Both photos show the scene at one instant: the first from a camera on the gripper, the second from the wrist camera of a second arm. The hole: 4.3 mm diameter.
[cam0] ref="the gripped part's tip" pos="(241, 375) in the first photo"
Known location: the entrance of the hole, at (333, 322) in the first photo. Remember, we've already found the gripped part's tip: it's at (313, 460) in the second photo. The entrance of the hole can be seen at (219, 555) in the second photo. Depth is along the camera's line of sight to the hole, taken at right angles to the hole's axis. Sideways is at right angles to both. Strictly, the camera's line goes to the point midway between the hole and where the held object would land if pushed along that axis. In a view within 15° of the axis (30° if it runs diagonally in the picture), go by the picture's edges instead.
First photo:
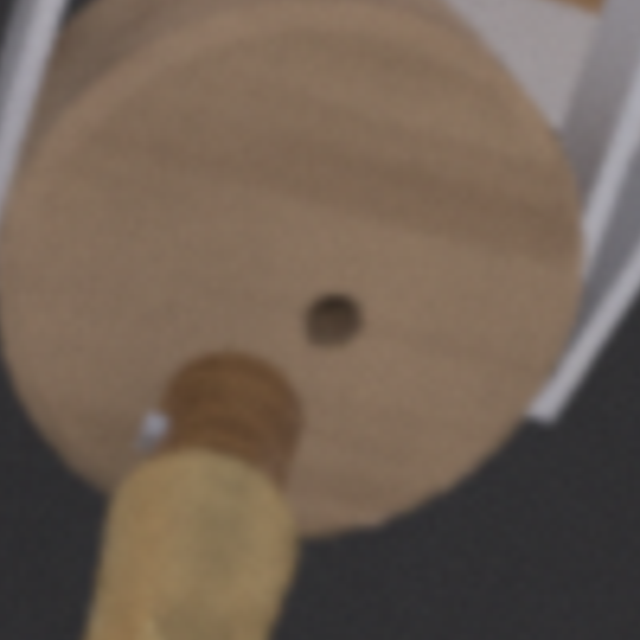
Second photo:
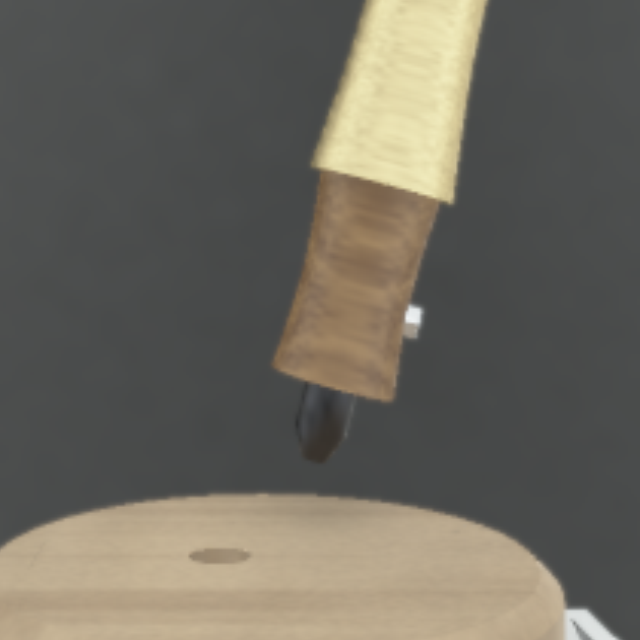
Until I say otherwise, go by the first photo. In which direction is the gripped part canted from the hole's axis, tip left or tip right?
right
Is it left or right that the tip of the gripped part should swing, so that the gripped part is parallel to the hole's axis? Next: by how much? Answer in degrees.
left, 14°
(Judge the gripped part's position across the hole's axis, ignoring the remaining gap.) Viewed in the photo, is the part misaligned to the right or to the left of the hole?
Left
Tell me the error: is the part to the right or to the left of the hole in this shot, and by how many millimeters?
To the left, 7.1 millimeters
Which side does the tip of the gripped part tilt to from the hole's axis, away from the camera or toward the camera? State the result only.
away
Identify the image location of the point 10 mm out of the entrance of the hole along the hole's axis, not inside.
(362, 390)
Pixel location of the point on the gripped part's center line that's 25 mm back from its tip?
(191, 578)
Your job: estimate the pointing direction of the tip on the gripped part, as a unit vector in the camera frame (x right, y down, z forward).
[0.16, -0.33, 0.93]
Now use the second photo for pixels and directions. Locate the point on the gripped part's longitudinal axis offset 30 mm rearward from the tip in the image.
(410, 64)
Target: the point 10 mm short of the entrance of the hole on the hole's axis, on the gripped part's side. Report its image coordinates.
(220, 409)
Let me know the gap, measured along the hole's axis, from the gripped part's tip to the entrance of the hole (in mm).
5.9 mm
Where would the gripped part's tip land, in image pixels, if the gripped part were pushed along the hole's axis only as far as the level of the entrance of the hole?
(313, 544)
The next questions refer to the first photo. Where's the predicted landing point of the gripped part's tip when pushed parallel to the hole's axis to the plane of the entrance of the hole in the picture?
(228, 335)
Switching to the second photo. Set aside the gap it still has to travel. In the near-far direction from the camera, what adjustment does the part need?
Move it nearer the camera.
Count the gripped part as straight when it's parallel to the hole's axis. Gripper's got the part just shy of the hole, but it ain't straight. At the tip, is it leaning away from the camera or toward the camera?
Toward
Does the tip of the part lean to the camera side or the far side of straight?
It leans to the camera side, by 4°.
